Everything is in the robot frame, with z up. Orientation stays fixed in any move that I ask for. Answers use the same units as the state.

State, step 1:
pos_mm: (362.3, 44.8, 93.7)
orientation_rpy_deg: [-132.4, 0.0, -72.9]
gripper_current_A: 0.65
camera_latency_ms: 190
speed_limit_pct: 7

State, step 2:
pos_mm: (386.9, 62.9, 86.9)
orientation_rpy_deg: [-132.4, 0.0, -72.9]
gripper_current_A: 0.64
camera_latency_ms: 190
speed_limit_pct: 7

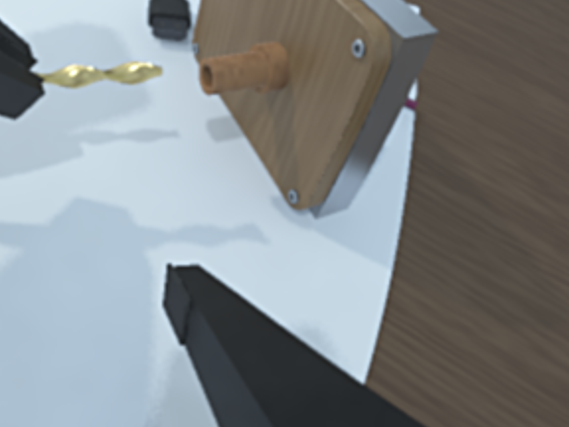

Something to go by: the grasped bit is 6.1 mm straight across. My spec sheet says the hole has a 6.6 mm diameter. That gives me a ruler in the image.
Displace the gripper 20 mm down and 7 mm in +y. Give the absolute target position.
(386.9, 69.9, 66.9)
